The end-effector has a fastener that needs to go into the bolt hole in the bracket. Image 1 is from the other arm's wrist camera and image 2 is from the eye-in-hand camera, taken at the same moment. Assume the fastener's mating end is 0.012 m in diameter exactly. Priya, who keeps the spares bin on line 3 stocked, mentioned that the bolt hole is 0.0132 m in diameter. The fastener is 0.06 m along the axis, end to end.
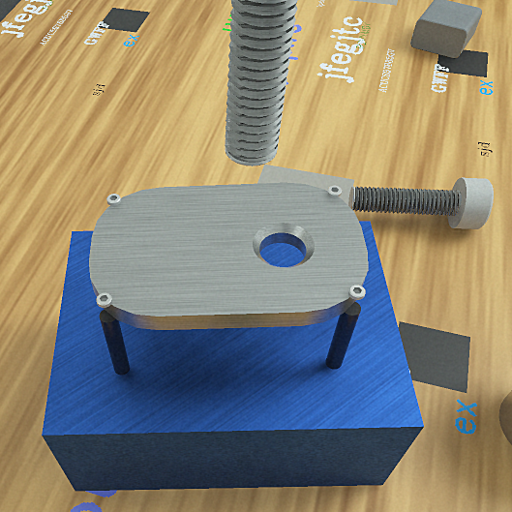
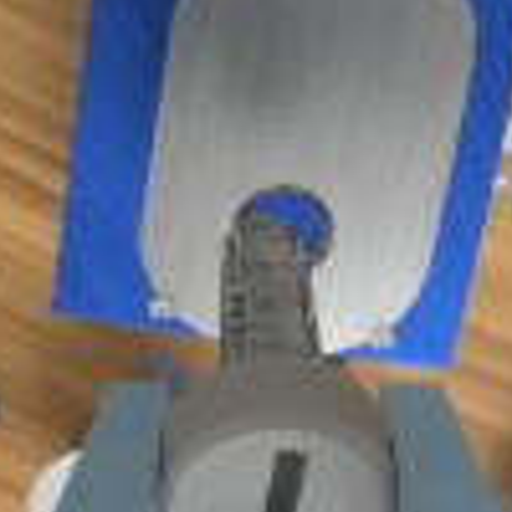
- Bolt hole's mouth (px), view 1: (283, 244)
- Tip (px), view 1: (250, 150)
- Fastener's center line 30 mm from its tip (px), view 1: (264, 6)
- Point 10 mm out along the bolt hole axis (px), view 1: (287, 217)
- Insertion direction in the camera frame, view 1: [0.04, 0.55, 0.83]
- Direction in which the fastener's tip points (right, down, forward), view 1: [0.02, 0.57, 0.82]
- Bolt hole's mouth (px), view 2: (283, 232)
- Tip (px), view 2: (264, 250)
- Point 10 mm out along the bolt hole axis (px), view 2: (284, 256)
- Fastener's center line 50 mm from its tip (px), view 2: (275, 456)
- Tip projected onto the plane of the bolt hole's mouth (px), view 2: (263, 165)
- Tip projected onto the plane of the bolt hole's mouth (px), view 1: (243, 260)
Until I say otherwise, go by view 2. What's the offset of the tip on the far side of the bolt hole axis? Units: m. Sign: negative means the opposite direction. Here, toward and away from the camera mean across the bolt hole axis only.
-0.0122
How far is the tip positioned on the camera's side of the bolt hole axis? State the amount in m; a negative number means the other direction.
0.0122
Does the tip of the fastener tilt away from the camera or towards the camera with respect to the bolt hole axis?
Towards
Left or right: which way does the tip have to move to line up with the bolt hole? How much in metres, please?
Right, 0.0029 m
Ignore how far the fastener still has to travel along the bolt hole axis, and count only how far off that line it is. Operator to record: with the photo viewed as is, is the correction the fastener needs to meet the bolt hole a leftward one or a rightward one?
Rightward
